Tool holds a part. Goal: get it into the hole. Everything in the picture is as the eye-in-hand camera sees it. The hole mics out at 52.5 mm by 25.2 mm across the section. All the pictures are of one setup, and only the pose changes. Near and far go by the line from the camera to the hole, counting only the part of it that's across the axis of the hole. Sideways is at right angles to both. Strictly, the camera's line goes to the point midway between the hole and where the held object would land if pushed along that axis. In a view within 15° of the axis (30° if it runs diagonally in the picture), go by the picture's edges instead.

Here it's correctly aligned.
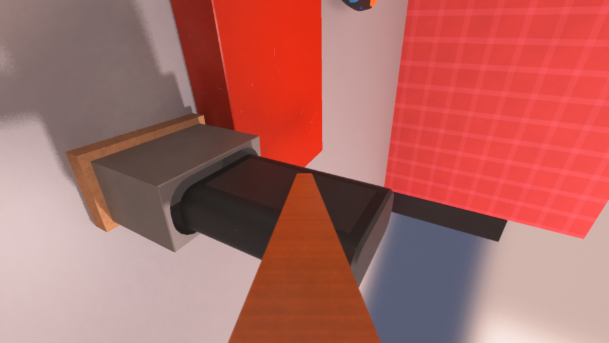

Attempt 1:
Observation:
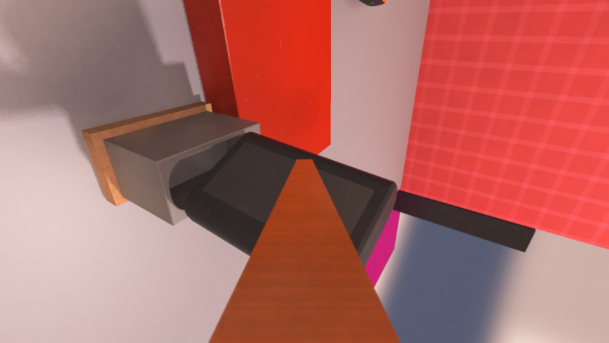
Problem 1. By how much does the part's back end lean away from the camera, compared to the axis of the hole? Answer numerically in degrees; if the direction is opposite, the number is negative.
3
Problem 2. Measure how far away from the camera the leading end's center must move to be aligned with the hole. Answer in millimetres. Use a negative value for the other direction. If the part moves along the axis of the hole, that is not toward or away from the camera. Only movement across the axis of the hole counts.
4.2
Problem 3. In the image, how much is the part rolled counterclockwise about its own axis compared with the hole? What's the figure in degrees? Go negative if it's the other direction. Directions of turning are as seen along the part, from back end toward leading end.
26
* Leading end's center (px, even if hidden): (225, 174)

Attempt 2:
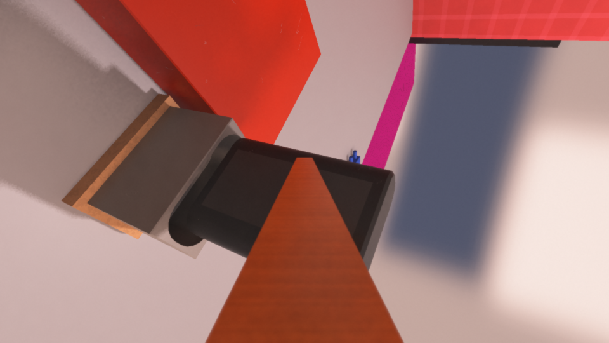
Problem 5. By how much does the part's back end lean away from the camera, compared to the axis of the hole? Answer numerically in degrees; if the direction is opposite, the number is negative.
0
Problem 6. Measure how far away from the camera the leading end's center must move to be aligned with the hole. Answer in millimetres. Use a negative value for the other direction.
-0.6
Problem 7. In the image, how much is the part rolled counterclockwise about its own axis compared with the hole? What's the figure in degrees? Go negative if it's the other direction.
0
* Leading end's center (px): (222, 184)

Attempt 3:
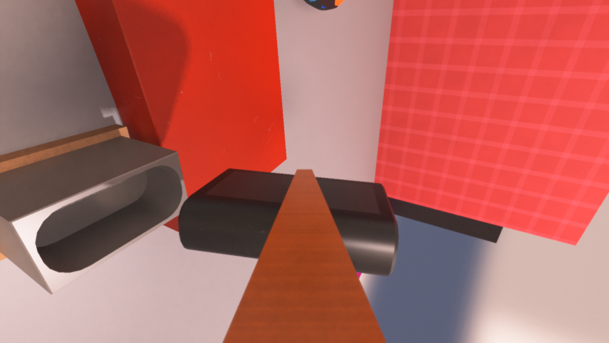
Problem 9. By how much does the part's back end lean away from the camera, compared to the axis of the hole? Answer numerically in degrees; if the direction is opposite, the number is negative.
15
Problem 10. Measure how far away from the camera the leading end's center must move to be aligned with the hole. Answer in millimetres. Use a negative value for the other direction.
-12.3
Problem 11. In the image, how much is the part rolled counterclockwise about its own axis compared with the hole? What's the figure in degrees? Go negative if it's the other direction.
-11
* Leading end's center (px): (209, 203)

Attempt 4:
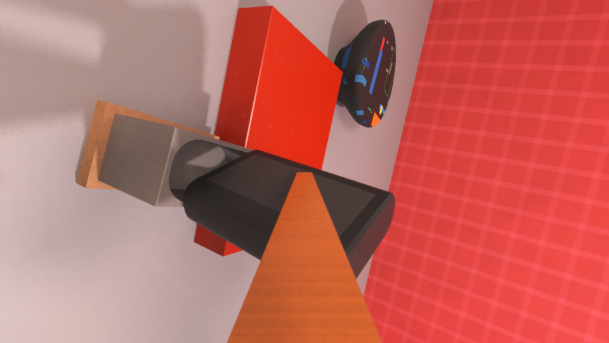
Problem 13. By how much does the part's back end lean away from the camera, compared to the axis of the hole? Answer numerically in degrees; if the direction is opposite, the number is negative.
-1
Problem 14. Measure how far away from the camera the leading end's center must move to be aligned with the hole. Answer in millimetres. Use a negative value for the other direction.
-2.6
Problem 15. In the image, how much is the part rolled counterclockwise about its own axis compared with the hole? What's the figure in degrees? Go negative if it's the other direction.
33
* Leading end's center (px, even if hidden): (228, 181)

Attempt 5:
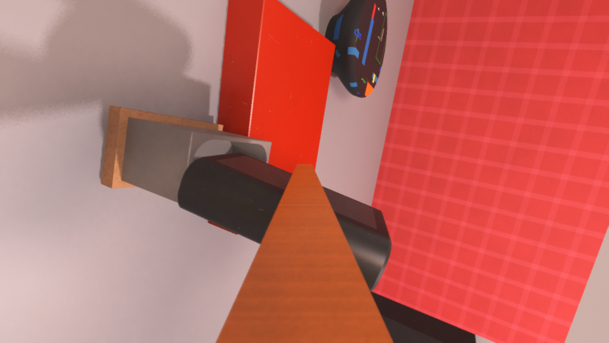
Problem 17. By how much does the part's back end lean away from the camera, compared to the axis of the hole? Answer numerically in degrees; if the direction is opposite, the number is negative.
19
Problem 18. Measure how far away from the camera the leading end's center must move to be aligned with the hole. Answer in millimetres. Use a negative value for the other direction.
22.7
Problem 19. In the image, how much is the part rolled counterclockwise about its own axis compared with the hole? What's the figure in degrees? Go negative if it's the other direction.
0
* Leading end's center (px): (213, 175)
